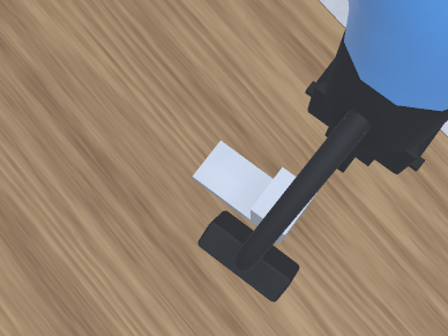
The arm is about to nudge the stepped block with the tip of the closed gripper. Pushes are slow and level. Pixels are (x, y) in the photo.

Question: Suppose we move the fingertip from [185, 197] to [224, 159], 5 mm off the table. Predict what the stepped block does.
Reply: It slides, and turns clockwise by about 35° (seen from above).
